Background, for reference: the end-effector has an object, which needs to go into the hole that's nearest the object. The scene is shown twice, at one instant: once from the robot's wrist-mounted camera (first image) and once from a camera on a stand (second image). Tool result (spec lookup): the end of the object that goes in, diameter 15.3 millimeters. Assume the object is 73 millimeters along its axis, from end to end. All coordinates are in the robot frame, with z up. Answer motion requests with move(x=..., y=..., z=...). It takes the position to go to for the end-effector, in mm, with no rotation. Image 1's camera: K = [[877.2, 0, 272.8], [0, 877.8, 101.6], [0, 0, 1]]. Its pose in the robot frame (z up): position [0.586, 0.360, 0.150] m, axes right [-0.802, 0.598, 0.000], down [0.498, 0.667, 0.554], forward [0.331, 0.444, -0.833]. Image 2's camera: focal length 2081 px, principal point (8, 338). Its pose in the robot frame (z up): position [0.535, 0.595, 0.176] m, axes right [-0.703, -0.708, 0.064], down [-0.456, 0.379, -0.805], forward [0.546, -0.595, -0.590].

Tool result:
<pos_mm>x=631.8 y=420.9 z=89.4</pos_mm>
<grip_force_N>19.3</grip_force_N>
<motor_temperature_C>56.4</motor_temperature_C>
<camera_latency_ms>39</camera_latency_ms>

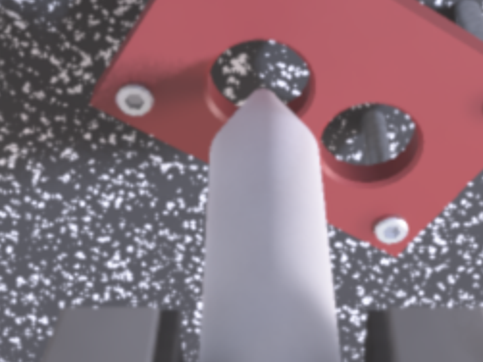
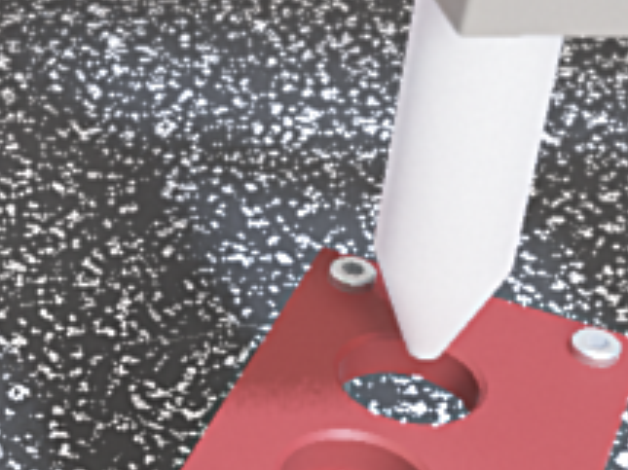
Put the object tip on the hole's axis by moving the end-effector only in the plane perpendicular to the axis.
move(x=632.7, y=421.1, z=89.4)

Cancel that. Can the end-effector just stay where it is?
move(x=631.8, y=420.9, z=89.4)
